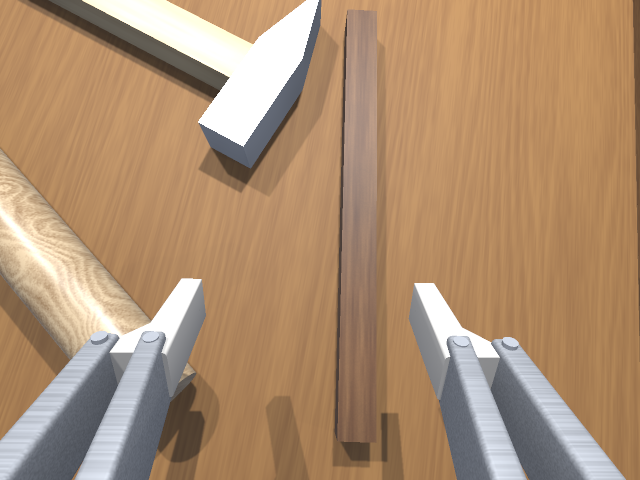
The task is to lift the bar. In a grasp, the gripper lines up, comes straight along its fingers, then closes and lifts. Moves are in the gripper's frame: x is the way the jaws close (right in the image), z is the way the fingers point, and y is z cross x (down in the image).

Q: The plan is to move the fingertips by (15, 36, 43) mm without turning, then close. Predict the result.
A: It's held firmly, and lifts cleanly.
